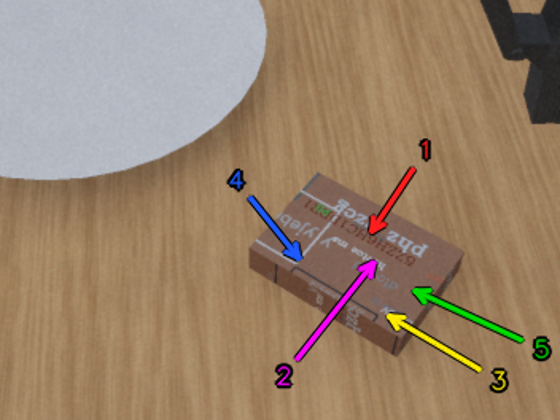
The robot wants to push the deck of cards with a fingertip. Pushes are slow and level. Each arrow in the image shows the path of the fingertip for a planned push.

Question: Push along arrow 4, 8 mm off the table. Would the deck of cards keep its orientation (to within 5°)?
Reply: No.
